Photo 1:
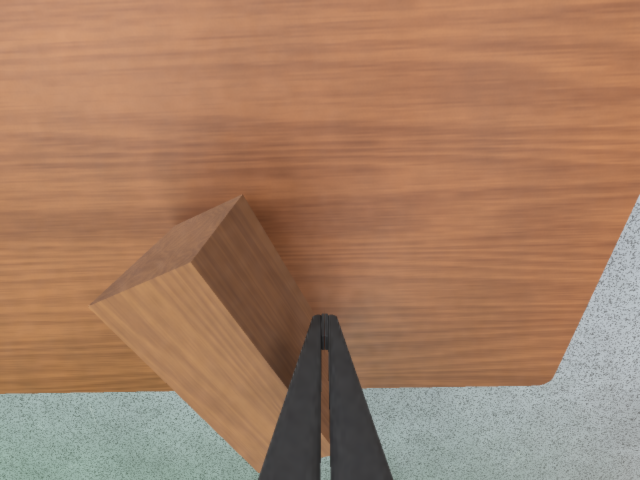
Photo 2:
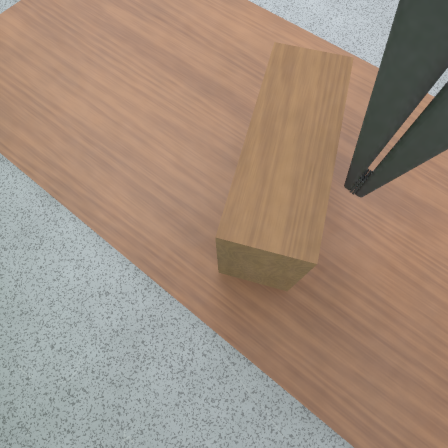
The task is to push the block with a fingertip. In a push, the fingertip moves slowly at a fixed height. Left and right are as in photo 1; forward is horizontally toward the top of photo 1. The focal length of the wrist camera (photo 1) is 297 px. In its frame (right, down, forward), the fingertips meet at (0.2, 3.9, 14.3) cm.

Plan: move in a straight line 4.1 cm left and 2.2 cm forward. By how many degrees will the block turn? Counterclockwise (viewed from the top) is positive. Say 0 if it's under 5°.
17

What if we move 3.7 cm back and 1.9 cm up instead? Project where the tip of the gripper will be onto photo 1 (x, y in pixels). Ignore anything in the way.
(324, 407)

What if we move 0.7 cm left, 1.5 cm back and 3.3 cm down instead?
(313, 300)

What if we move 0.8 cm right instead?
(341, 320)

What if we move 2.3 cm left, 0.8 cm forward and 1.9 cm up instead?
(267, 336)
